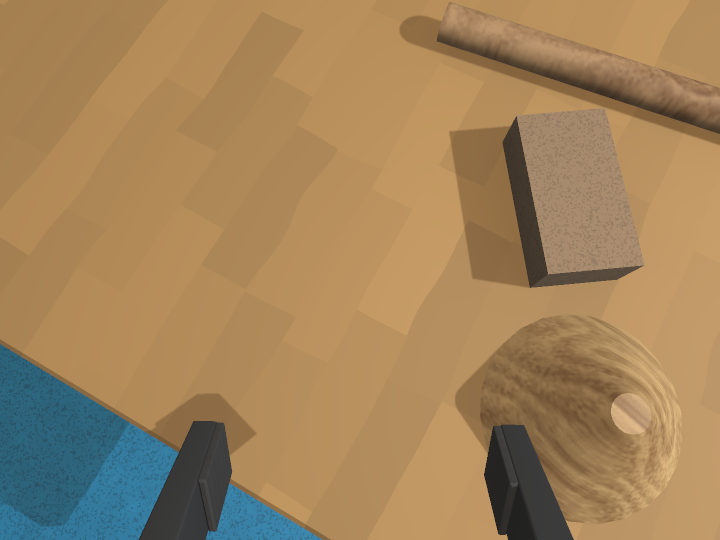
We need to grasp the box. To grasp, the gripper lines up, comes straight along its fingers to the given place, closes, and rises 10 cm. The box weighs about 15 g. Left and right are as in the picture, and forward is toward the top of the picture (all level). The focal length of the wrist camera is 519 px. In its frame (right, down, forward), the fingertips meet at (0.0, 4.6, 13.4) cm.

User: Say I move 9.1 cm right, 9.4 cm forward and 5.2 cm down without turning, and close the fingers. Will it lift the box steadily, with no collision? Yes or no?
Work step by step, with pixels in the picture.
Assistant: Open fingertips: (500, 194) and (666, 196)
Their height above the table: 2.4 cm
Way in: clear.
The fingers overlap it by 0.7 cm from their tips.
Width at the pads: 3.9 cm
Once gripped, the pads press on it about 10° from head-on.
Weight: about 15 g
Center of mass: (567, 198)
The pads can hold that.
Answer: Yes

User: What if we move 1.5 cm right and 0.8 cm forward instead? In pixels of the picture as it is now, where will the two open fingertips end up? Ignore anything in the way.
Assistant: (289, 413) and (544, 416)
